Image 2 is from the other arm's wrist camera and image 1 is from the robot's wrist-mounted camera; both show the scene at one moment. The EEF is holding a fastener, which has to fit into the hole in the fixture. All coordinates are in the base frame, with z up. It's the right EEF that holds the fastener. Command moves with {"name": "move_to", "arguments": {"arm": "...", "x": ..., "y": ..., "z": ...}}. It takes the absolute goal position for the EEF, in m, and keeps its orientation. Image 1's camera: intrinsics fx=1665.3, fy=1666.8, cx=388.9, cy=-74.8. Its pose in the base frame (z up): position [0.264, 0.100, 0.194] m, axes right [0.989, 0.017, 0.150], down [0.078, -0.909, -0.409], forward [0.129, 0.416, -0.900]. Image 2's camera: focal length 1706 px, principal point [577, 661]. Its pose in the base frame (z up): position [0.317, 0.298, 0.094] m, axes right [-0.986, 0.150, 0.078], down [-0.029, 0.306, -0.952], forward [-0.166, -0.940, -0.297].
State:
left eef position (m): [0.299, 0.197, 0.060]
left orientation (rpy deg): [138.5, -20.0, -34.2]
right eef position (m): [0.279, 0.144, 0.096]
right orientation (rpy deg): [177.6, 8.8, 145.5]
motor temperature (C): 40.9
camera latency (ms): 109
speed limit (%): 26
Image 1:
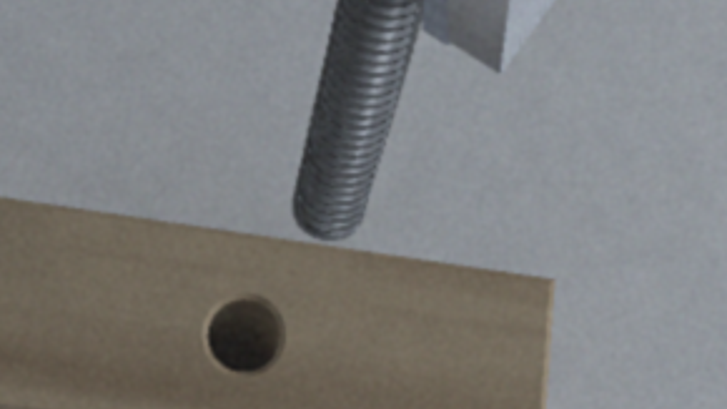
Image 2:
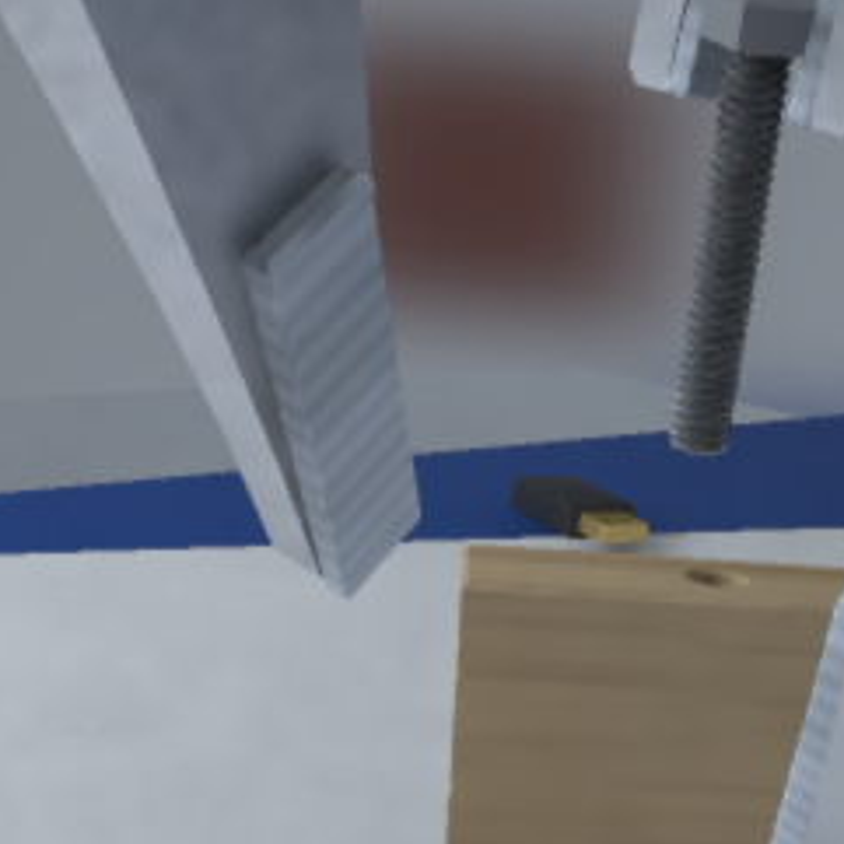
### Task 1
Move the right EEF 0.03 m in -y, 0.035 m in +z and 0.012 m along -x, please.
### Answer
{"name": "move_to", "arguments": {"arm": "right", "x": 0.267, "y": 0.114, "z": 0.131}}
